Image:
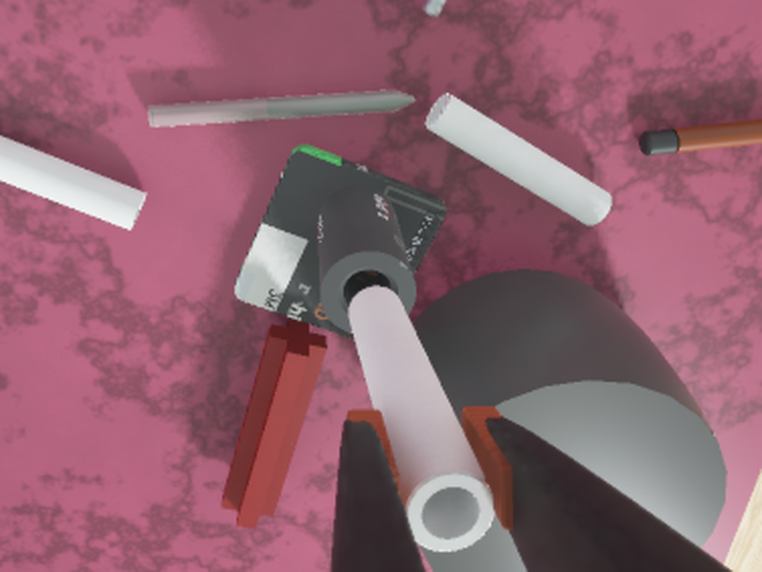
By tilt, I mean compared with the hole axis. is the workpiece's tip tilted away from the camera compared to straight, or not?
yes
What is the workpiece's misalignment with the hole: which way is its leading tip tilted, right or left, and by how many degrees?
Left, 5 degrees
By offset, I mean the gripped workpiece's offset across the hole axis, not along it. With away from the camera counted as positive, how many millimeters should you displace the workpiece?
10.1 mm
